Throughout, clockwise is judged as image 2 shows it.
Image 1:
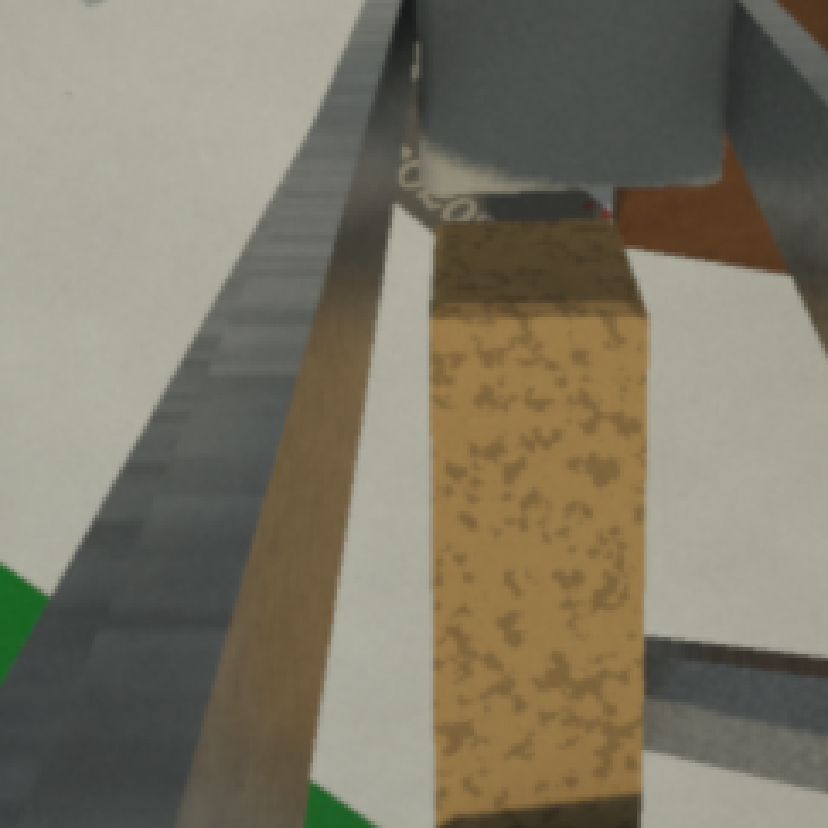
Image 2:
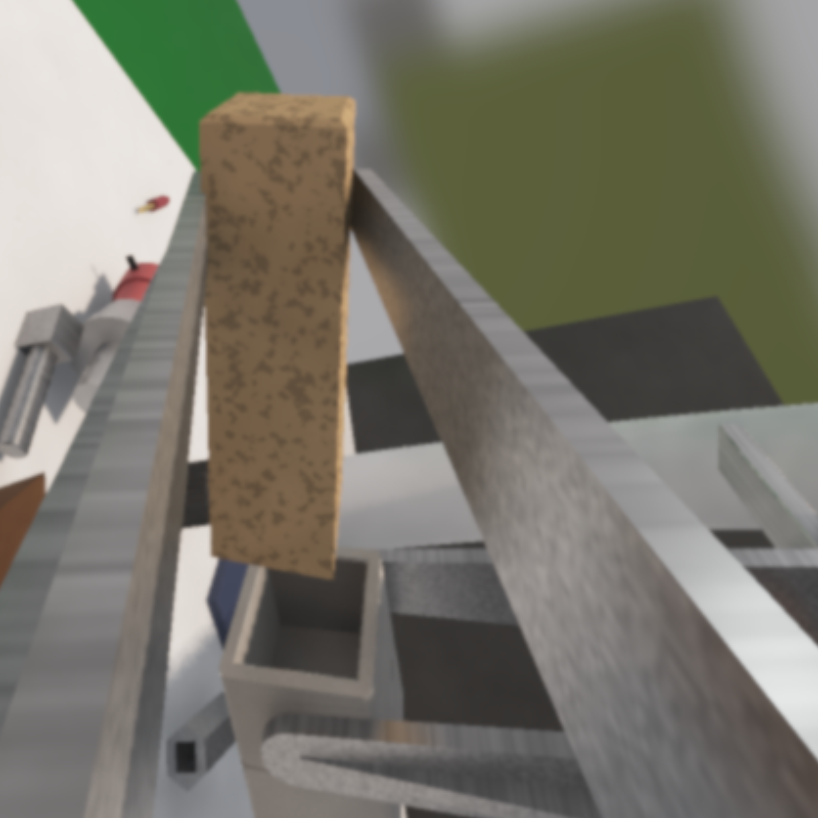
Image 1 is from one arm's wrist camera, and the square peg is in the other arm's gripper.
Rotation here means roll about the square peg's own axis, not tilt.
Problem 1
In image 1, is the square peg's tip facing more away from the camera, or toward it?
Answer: Toward
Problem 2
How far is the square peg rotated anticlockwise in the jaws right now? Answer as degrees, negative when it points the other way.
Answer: -14
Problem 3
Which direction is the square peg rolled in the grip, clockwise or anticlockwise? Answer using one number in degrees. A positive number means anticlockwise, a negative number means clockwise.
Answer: -14
